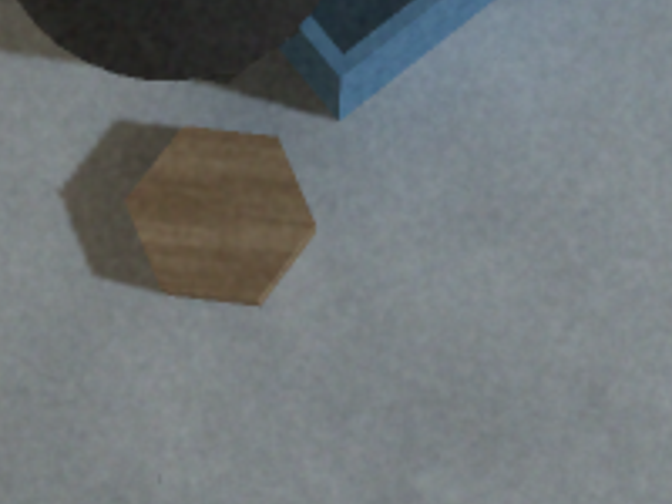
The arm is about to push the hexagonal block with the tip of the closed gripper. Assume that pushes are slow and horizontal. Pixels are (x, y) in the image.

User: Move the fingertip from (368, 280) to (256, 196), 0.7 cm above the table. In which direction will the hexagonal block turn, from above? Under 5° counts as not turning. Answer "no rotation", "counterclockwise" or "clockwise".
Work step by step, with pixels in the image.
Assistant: In the image, it goes mostly left.
The center of mass is at (222, 217).
The push's line passes above the center of mass.
Pushing left, above the center of mass, turns it counterclockwise.
Answer: counterclockwise
